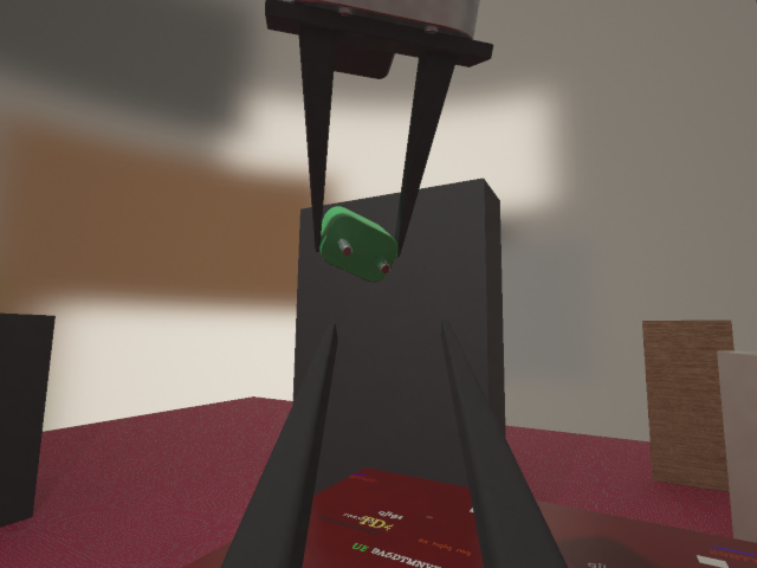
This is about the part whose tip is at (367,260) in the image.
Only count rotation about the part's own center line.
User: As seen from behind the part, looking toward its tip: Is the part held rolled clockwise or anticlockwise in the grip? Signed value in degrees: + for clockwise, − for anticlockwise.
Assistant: -21
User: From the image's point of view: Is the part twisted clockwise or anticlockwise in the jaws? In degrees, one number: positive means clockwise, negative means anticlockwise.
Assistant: 21
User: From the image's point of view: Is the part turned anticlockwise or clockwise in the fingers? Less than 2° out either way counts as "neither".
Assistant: clockwise
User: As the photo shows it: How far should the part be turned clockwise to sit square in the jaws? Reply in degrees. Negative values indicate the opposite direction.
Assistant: -21
